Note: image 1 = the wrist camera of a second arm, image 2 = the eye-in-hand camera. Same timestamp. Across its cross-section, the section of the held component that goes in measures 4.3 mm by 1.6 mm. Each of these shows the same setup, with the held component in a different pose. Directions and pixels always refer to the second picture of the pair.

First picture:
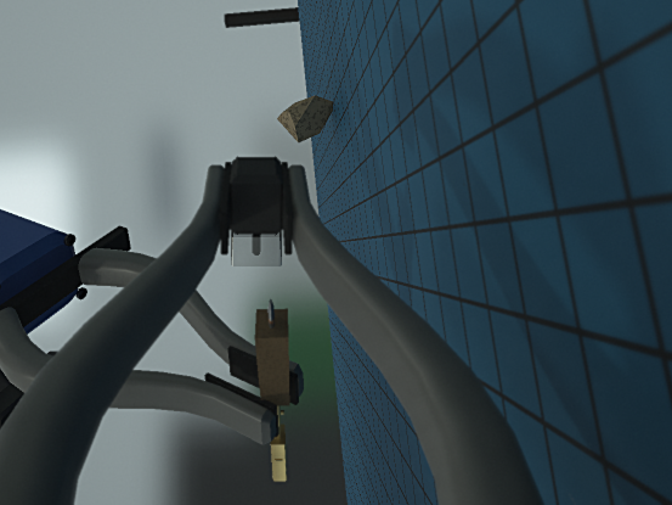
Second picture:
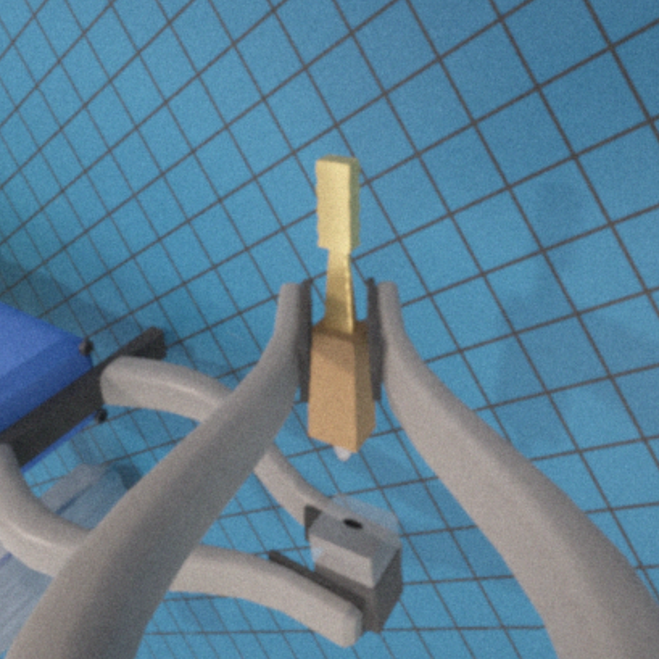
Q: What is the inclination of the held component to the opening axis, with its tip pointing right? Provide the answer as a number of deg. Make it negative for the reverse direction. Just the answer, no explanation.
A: -4.9
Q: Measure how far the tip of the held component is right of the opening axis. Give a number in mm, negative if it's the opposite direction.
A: -0.4
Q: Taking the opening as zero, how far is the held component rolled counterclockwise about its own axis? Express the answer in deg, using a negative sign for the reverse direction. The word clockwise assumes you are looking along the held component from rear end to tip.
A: 2.3
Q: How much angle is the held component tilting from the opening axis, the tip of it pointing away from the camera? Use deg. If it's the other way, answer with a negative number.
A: -0.3

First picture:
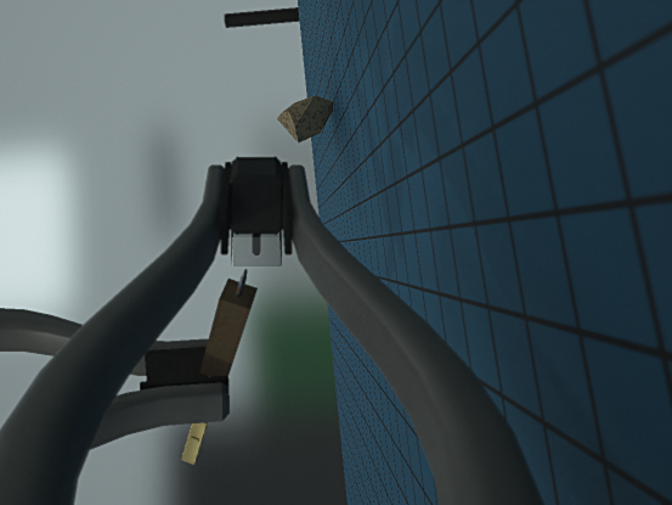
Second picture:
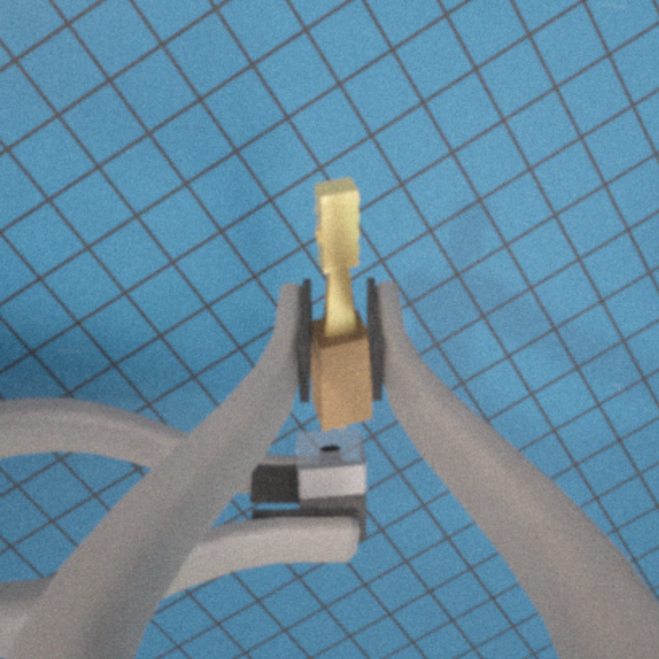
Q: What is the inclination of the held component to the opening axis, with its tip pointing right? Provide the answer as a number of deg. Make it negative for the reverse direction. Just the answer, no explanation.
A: 0.4
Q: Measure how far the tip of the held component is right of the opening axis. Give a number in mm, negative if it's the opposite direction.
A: 2.8
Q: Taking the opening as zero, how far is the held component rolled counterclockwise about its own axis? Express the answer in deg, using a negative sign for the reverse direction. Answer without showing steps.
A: 10.5
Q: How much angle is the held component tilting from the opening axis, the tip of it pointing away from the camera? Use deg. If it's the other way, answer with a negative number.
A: 15.2

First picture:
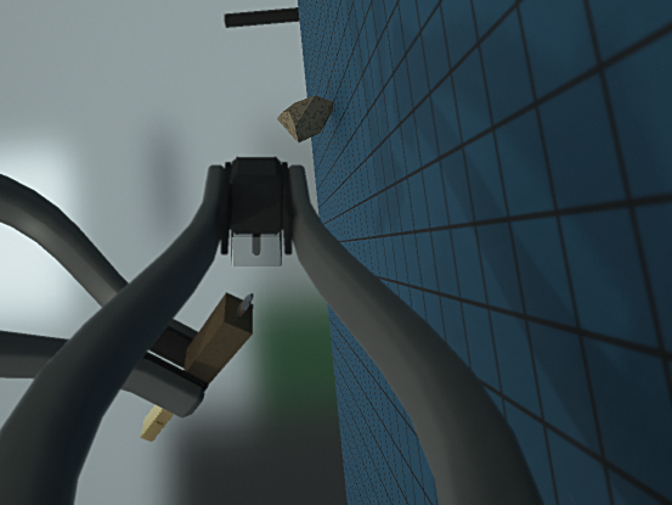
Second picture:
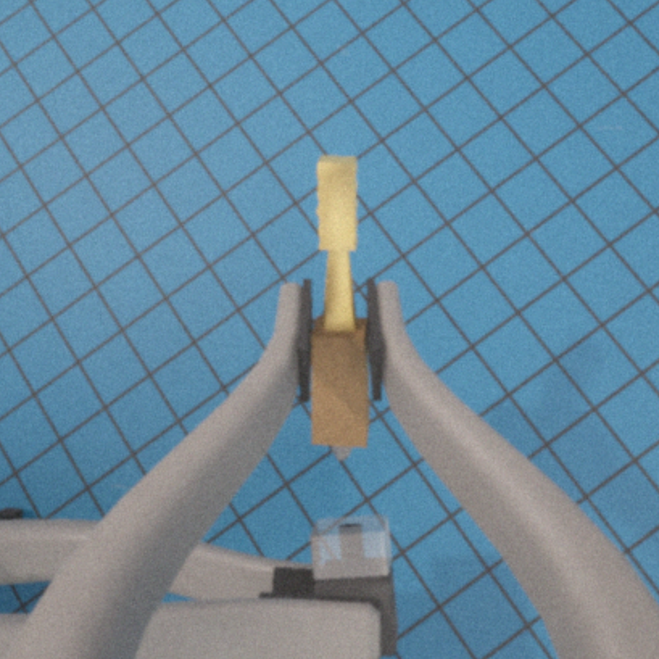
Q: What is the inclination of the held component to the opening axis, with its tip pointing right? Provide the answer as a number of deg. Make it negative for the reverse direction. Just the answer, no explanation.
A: -3.5
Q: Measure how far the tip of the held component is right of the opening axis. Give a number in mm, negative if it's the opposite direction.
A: -0.3
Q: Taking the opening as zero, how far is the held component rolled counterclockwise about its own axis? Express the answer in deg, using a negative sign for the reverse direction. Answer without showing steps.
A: -1.8
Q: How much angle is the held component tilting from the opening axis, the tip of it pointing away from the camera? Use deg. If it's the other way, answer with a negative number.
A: 31.3

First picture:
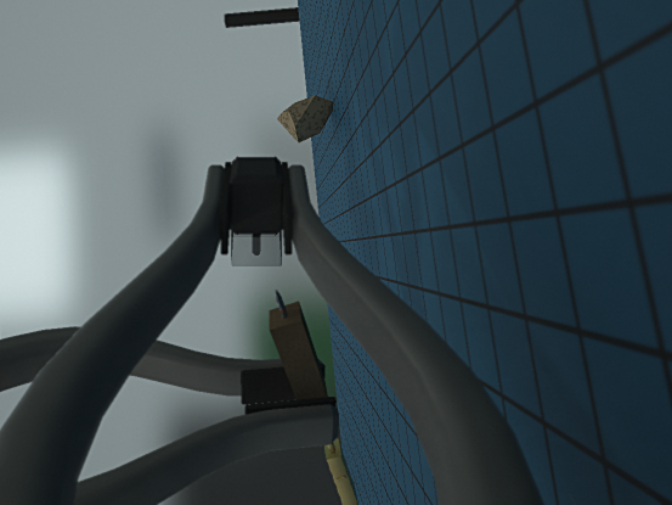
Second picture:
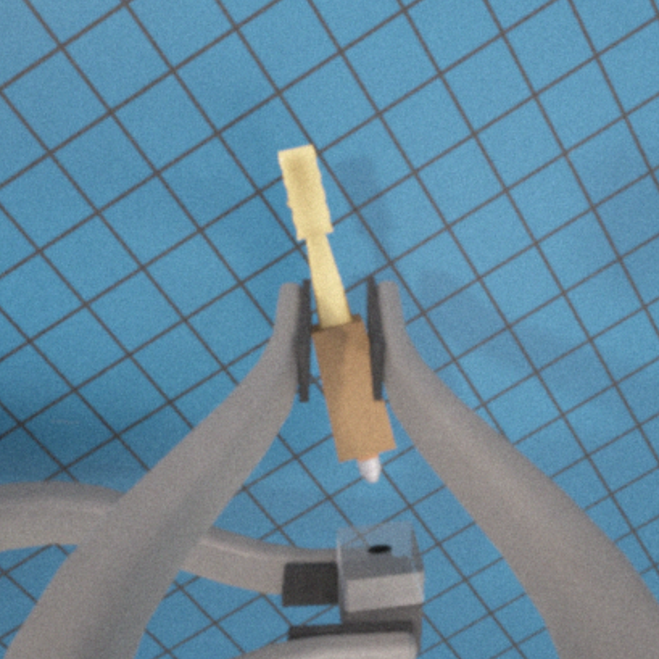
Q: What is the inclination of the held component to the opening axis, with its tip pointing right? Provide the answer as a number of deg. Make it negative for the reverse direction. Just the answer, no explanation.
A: 13.1
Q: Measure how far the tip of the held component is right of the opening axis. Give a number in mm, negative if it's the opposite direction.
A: -1.3
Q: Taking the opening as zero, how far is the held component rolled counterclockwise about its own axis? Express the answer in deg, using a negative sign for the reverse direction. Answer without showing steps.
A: -0.6
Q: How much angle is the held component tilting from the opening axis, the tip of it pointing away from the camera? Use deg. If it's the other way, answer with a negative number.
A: -17.3
